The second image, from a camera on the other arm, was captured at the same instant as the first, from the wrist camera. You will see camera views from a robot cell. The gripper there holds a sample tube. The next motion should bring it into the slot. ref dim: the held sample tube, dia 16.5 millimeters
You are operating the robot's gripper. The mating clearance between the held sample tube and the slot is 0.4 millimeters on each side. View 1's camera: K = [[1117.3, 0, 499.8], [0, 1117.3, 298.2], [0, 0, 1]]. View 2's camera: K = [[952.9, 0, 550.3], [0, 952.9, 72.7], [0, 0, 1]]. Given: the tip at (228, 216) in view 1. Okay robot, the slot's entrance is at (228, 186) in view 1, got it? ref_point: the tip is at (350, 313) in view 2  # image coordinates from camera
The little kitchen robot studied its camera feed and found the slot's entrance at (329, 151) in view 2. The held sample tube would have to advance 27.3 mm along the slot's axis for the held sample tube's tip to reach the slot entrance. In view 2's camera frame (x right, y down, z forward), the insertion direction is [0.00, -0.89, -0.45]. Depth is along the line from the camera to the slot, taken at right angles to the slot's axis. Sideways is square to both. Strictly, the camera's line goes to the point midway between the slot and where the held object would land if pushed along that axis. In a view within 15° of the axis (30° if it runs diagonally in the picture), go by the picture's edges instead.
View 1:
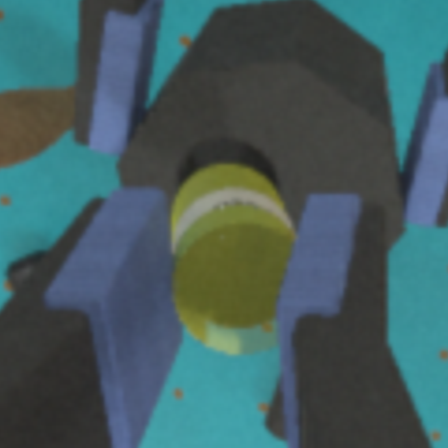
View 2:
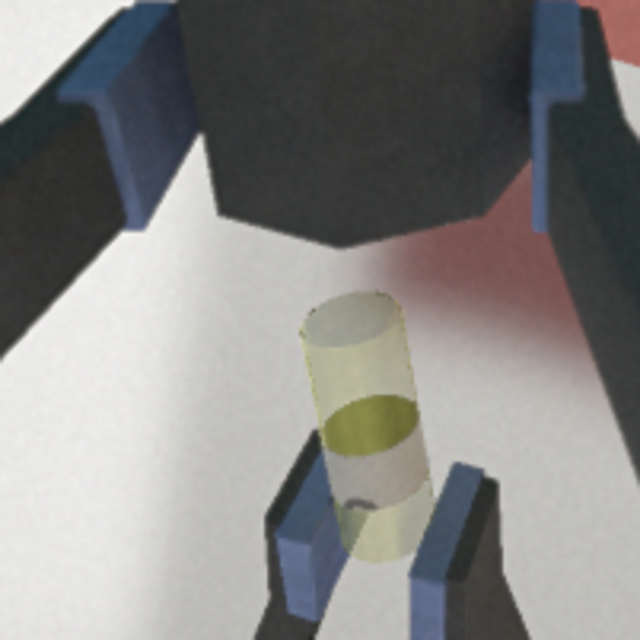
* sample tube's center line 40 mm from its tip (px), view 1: (243, 285)
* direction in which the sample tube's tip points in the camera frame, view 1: [-0.27, -0.28, 0.92]
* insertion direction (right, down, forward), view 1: [-0.12, -0.43, 0.89]
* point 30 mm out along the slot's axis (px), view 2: (348, 303)
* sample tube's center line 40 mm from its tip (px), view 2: (388, 518)
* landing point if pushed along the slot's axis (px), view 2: (332, 171)
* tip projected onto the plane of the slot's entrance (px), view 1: (244, 159)
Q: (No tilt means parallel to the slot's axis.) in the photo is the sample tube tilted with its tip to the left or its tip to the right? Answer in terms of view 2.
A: left
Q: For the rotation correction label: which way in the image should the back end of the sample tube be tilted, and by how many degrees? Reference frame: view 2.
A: Left, 3°
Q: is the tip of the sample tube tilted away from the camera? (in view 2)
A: yes
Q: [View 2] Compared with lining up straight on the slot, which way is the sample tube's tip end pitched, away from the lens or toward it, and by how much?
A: Away from the lens, 12°
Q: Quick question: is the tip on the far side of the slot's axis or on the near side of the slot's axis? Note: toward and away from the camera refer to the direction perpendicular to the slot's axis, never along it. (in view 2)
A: near side
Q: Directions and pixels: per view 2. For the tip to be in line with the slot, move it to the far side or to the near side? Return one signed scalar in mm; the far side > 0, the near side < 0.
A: 6.0
